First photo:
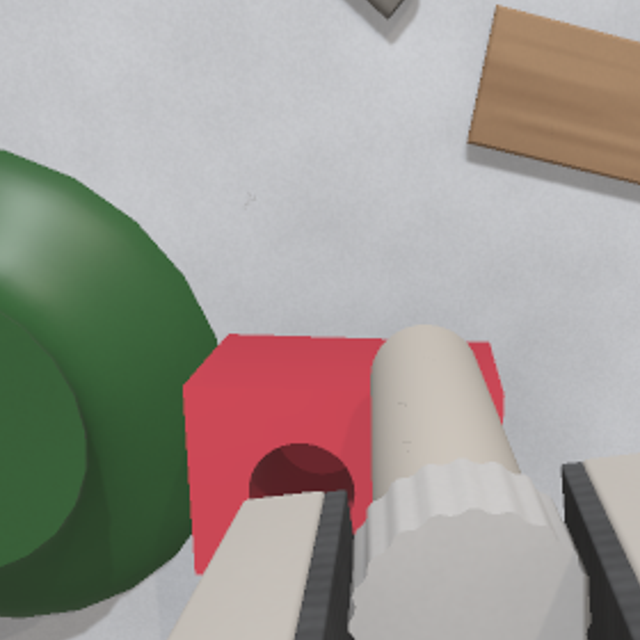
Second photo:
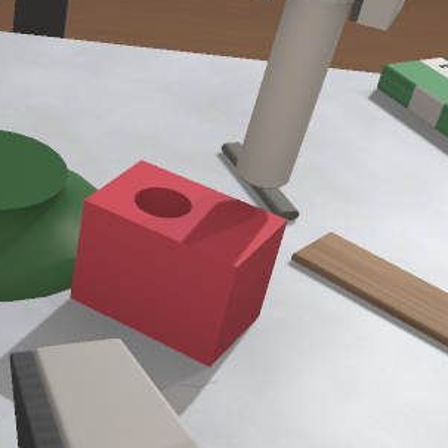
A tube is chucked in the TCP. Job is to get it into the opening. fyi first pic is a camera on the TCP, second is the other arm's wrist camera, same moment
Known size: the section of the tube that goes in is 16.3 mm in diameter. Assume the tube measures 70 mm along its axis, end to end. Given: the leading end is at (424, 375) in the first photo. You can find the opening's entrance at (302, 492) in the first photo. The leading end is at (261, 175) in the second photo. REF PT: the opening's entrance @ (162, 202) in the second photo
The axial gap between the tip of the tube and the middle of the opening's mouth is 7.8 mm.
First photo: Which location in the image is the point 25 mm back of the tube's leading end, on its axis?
(436, 433)
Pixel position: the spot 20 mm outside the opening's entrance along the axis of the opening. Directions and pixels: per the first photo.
(285, 545)
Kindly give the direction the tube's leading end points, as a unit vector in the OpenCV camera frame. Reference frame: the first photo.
[-0.11, -0.37, 0.92]
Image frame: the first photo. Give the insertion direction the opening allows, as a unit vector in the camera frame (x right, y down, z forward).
[-0.06, -0.35, 0.94]
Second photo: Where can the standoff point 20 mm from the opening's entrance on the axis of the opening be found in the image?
(175, 143)
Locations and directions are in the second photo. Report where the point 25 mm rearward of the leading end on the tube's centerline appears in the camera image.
(285, 101)
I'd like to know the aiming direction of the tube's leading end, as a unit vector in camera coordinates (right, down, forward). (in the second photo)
[-0.09, 0.73, 0.67]
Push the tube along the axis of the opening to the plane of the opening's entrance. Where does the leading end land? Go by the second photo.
(255, 197)
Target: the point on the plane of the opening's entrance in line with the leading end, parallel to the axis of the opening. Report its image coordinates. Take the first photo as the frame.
(424, 362)
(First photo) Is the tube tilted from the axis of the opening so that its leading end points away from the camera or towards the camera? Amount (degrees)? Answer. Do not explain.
1° towards
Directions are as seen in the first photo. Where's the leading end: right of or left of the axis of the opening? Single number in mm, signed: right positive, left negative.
15.4
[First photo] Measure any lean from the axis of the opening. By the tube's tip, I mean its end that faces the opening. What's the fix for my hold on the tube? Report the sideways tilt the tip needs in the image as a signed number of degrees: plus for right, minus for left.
3°
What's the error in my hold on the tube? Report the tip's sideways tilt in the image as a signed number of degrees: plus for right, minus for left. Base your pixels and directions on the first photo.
-3°
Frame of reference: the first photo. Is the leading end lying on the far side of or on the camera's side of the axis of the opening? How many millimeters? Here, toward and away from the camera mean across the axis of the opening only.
25.9 mm to the camera's side
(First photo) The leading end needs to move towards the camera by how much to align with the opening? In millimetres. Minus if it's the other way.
-25.9
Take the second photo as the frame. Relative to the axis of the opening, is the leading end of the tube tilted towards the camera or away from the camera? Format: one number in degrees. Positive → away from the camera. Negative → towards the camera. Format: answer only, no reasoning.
2
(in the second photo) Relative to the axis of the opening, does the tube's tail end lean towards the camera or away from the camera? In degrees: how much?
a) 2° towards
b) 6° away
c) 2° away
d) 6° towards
a
